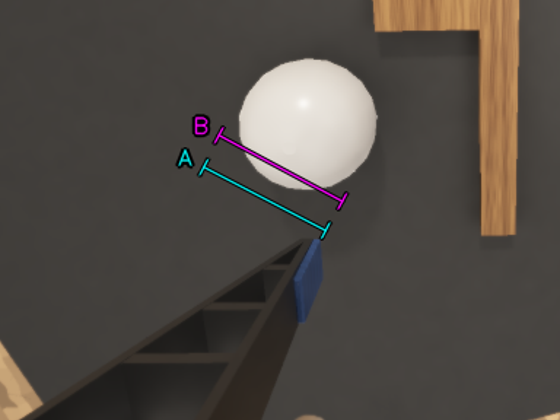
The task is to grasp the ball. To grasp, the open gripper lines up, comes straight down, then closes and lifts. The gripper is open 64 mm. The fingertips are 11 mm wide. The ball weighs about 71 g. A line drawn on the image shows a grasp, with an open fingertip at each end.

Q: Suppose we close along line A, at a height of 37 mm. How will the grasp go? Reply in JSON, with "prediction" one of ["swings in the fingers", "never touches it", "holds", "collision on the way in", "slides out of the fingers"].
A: {"prediction": "never touches it"}
